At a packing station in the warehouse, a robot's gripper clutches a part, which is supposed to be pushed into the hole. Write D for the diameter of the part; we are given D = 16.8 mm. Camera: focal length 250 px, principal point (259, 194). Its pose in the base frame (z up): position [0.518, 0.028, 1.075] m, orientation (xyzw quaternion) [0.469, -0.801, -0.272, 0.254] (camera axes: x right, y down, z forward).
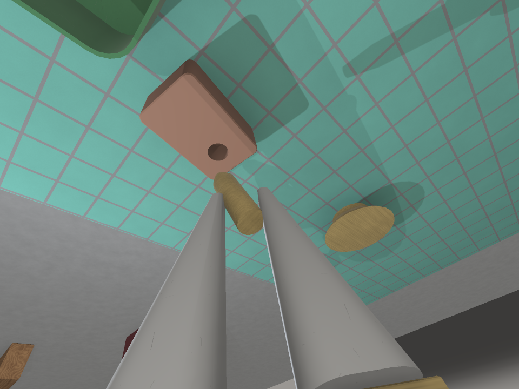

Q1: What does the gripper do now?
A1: Swing the part's rear end 14° left and 14° away from the camera, pivoting on its tip. Shift the part 0.9 mm left and 0.8 mm towards the camera. Then push it straight in.

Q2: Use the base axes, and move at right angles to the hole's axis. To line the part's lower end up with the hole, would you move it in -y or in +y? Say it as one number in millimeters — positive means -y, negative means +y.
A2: -0.4

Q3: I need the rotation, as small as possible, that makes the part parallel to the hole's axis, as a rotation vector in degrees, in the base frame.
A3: [-19, -5, 0]

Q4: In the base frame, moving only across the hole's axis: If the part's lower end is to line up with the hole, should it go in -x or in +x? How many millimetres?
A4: 1.1 mm +x

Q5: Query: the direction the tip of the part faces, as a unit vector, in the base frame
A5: [-0.08, 0.33, -0.94]

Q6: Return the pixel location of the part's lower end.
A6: (220, 177)

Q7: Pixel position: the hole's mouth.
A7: (218, 152)

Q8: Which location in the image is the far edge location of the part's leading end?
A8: (221, 183)

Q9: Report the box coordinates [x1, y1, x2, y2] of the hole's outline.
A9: [207, 143, 228, 160]

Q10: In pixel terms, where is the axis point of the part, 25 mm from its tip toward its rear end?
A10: (231, 192)

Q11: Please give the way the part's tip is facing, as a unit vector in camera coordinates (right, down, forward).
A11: [-0.40, -0.45, 0.80]

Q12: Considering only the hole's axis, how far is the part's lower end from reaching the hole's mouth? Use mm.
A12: 33.6 mm

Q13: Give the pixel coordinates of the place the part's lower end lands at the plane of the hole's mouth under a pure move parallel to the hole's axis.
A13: (219, 153)
